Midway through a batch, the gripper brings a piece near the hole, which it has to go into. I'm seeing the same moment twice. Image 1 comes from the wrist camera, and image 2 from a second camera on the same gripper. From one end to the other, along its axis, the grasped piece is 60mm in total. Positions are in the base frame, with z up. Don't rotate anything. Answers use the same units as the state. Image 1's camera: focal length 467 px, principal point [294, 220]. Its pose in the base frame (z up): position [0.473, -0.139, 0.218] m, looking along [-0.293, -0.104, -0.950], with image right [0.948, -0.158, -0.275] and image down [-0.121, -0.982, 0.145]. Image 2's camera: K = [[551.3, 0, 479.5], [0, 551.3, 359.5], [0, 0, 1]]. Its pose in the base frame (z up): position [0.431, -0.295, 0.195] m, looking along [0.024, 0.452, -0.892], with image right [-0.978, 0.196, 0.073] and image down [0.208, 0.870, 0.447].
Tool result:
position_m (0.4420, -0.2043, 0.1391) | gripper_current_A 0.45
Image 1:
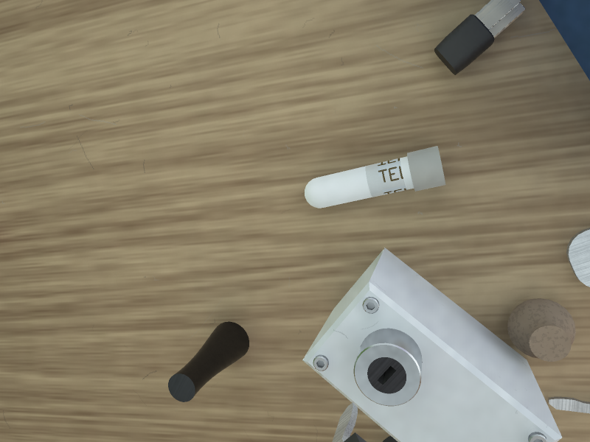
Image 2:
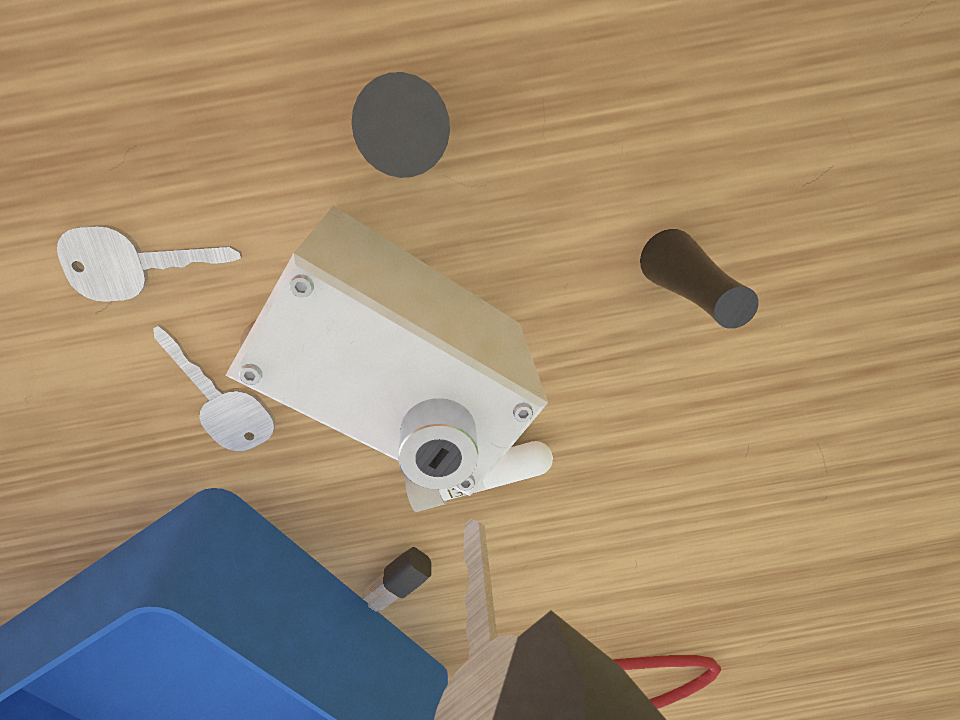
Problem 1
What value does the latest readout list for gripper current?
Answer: 0.45 A
